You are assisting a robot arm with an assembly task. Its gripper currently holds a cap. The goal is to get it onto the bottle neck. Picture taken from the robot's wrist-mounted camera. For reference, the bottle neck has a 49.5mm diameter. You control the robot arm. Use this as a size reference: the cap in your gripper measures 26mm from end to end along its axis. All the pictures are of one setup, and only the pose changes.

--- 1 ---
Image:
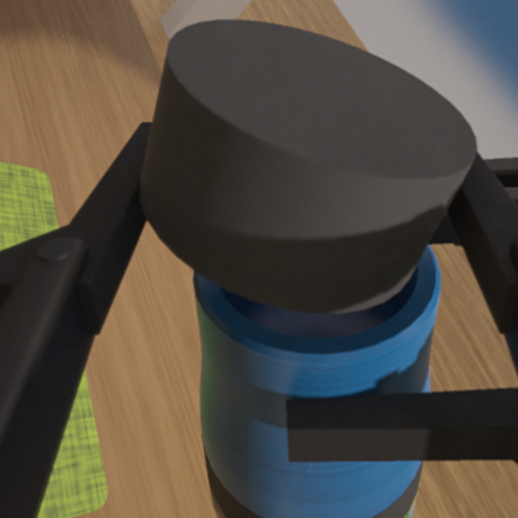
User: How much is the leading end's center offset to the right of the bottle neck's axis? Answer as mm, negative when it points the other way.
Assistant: -6.6
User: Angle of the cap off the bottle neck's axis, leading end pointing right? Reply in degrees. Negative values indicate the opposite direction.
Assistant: -18
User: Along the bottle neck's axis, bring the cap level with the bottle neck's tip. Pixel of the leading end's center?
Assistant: x=283, y=259

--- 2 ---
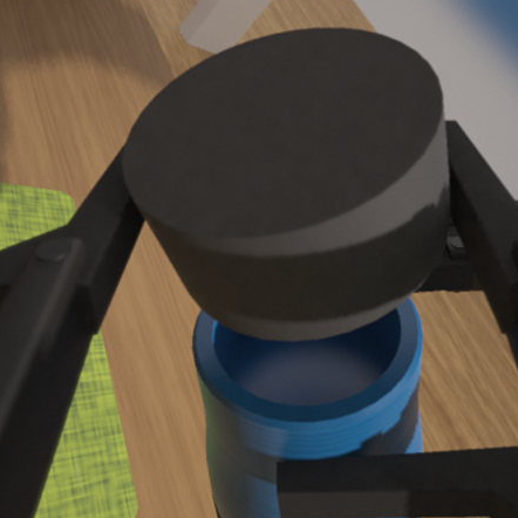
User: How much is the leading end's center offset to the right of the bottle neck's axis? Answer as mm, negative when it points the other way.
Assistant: 1.9
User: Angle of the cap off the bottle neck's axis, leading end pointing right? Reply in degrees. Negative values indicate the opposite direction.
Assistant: 10
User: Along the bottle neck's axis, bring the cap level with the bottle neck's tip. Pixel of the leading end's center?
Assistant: x=314, y=315

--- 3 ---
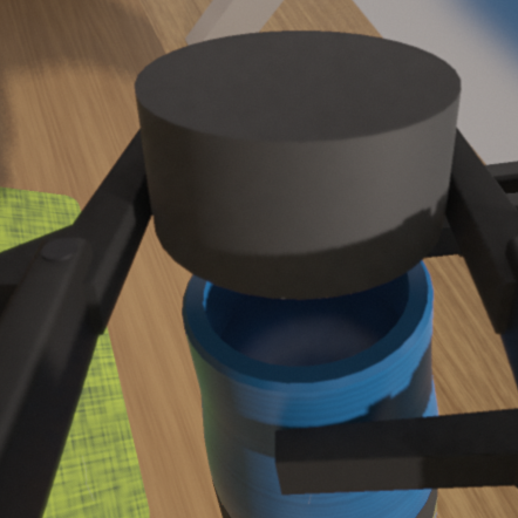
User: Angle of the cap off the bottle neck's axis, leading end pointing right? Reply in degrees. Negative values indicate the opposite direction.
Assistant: -5
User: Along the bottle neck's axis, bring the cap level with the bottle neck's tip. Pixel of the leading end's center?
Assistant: x=305, y=270

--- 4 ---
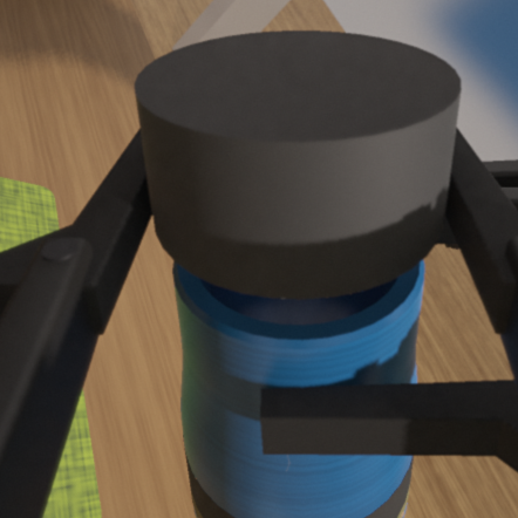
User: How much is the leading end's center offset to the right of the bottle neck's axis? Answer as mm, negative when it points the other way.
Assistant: 0.0
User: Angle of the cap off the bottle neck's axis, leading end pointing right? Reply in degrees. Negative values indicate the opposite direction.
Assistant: 0
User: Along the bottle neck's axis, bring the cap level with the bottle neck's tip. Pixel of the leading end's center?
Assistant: x=298, y=250

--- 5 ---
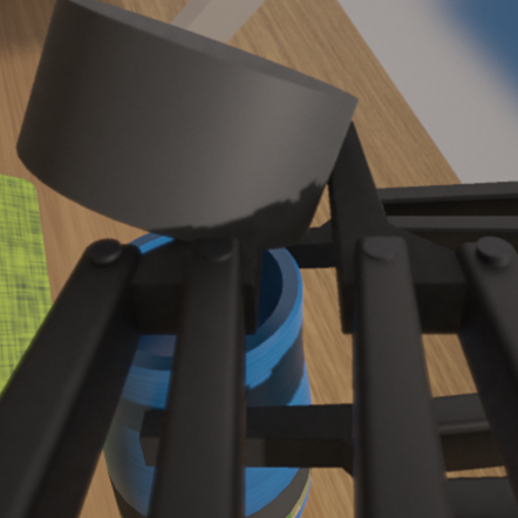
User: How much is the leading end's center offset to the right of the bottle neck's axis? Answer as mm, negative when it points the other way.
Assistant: -1.5
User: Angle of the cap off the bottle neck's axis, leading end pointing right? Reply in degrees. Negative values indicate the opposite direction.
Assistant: -24
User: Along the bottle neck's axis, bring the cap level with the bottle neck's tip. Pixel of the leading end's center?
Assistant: x=189, y=309

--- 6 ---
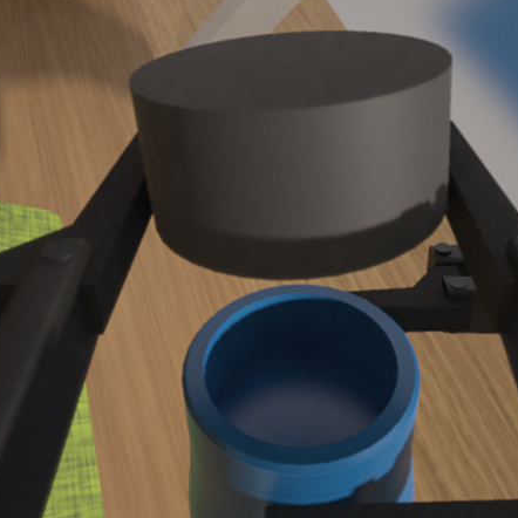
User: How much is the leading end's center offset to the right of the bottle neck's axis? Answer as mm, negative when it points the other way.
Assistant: -0.1
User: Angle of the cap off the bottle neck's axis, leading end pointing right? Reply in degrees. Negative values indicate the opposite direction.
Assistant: 4
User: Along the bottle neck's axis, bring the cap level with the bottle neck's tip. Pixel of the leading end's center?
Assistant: x=300, y=341

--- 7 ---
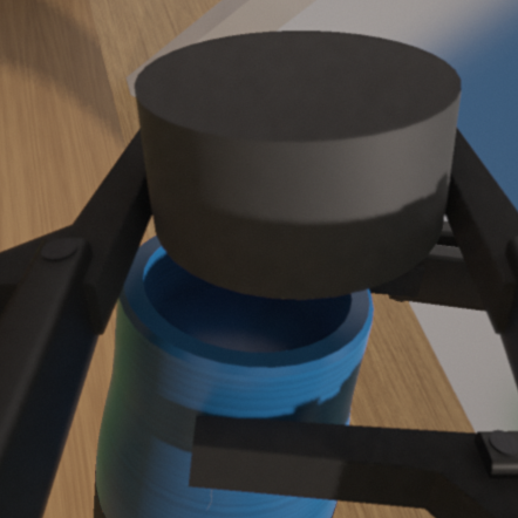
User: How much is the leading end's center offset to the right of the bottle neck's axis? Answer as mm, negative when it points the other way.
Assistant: 6.7
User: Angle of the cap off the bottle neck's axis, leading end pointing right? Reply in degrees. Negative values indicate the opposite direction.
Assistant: 9
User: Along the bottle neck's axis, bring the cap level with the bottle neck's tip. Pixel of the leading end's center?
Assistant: x=284, y=276

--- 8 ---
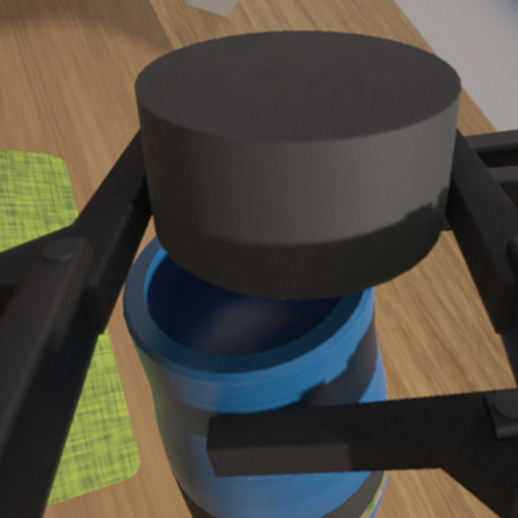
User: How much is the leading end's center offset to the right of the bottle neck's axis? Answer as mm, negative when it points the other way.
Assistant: 11.7
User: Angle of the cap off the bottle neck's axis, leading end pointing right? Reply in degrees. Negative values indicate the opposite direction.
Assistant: -6
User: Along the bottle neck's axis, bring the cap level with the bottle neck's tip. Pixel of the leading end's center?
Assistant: x=303, y=250
